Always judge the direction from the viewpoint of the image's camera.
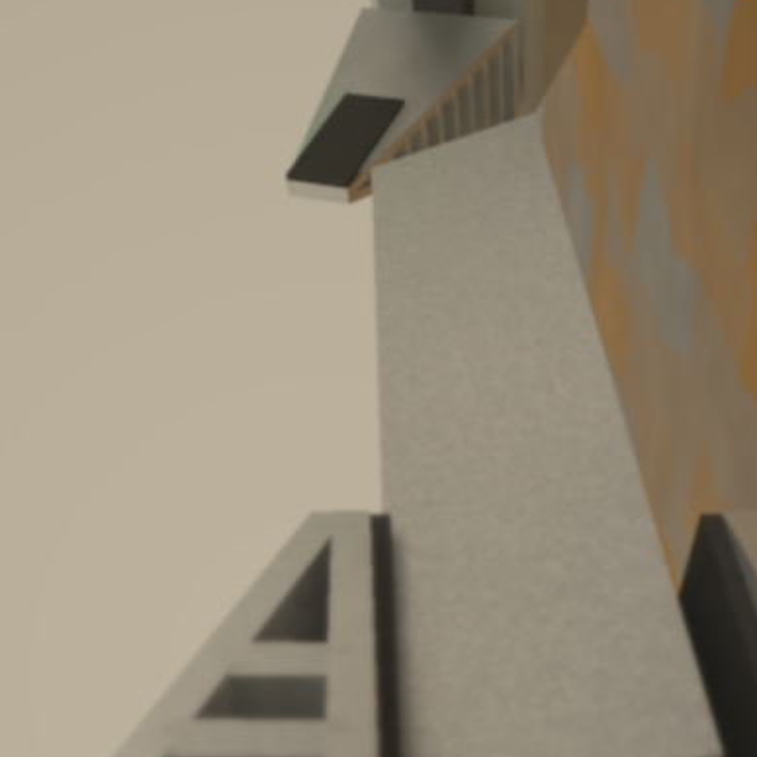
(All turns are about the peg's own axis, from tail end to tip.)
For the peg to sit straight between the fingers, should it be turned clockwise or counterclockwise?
clockwise
